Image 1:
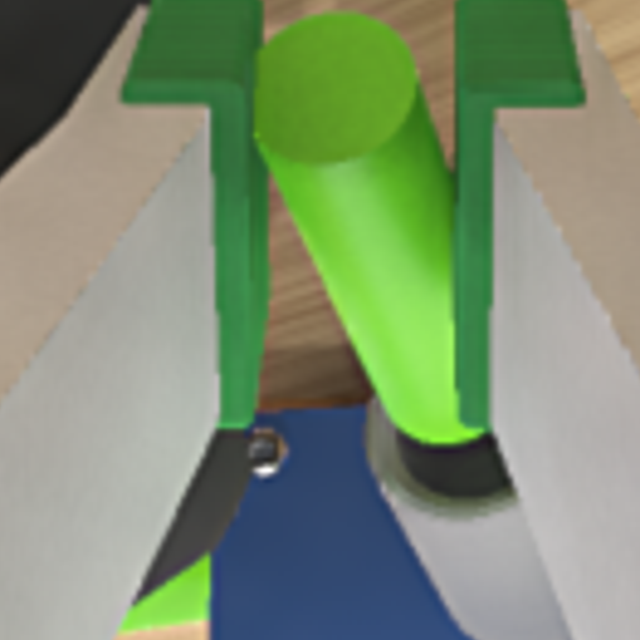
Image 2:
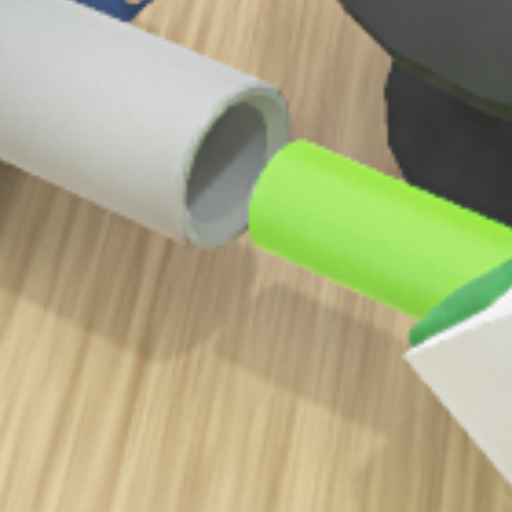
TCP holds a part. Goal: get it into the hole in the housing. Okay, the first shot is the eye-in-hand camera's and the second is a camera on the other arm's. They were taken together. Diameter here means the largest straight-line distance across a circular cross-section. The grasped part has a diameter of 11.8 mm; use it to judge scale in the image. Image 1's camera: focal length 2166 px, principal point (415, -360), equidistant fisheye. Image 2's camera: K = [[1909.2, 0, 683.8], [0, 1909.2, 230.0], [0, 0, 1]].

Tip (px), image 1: (448, 379)
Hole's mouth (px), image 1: (467, 425)
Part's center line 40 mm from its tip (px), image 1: (356, 156)
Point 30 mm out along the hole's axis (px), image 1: (406, 277)
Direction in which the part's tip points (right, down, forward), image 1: [0.17, 0.67, 0.73]
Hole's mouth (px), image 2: (237, 168)
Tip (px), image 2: (285, 195)
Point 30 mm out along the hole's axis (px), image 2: (487, 278)
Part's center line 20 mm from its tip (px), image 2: (450, 268)
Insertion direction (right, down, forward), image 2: [-0.87, -0.36, 0.33]
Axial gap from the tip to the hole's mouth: 4.9 mm
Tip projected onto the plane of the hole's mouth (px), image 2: (246, 178)
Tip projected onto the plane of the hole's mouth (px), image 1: (456, 400)
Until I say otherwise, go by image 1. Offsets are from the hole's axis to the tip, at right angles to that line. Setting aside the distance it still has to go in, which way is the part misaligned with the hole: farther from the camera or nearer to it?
Farther
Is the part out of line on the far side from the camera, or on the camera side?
On the far side from the camera, 2.5 mm.
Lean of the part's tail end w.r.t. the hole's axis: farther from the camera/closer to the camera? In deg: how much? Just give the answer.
0°
